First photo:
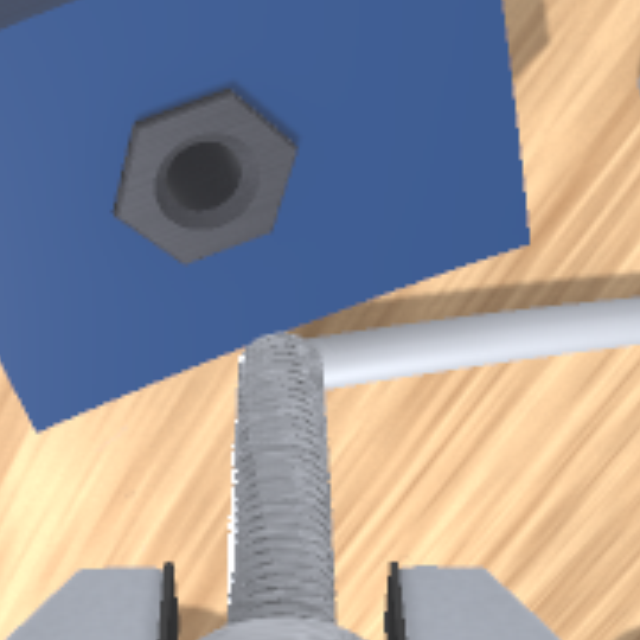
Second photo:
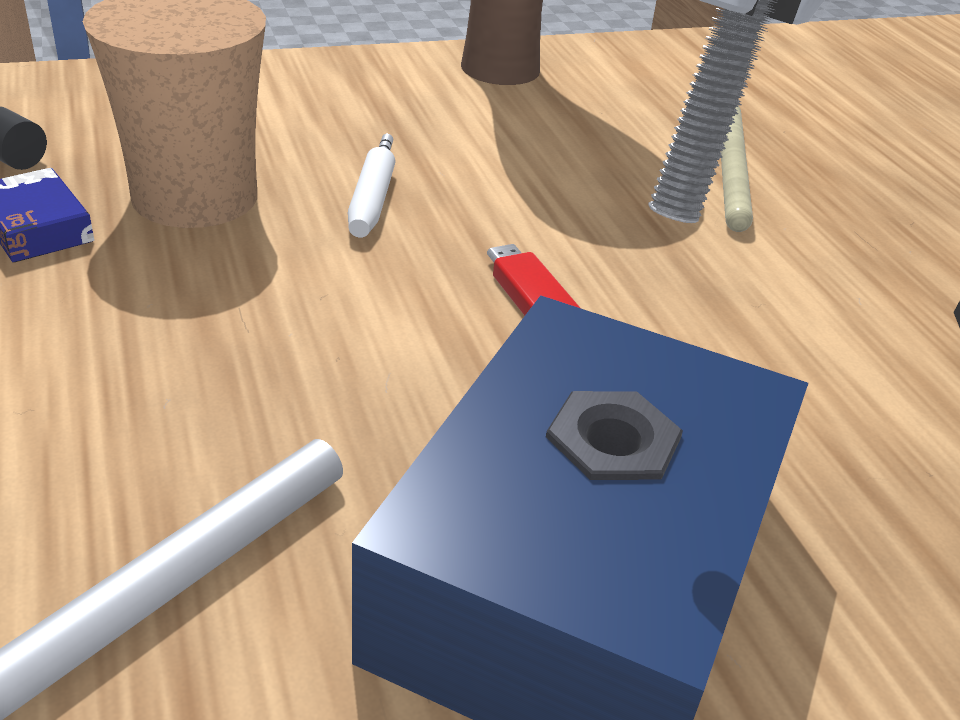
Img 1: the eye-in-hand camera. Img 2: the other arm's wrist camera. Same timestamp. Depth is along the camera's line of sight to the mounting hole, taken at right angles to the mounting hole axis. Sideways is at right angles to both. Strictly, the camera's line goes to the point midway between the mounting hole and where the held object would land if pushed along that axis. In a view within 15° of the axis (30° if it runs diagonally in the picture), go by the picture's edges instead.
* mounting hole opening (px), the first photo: (207, 182)
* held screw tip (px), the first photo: (280, 366)
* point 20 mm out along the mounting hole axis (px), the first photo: (256, 257)
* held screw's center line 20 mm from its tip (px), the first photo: (281, 513)
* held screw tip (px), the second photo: (673, 213)
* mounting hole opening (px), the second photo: (615, 429)
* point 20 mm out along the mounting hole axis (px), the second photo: (636, 335)
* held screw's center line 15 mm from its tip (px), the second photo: (708, 114)
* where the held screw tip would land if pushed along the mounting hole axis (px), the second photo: (627, 417)
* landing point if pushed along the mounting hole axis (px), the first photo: (176, 187)

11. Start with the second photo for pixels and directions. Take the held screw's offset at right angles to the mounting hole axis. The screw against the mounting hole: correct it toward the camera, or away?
toward the camera

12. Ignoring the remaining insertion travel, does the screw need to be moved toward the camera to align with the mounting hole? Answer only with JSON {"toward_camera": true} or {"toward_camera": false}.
{"toward_camera": true}

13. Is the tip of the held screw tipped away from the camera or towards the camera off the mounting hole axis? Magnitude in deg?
16° towards

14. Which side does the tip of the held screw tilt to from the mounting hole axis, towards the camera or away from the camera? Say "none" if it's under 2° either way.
towards

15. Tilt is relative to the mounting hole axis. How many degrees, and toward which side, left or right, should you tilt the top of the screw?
7 degrees, left
